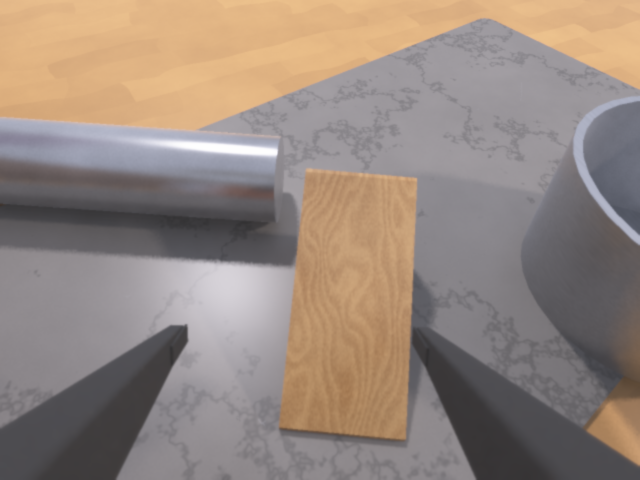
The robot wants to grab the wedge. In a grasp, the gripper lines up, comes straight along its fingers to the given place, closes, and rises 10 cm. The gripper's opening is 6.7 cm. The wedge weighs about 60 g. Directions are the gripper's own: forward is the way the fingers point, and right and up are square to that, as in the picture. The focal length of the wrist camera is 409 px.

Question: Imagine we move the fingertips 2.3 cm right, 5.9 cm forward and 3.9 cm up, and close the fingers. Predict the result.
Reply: It's held firmly, and lifts cleanly.

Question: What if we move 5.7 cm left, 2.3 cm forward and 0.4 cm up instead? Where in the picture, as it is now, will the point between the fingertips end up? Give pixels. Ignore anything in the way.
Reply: [135, 292]

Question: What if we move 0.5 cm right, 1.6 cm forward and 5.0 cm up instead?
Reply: [321, 164]
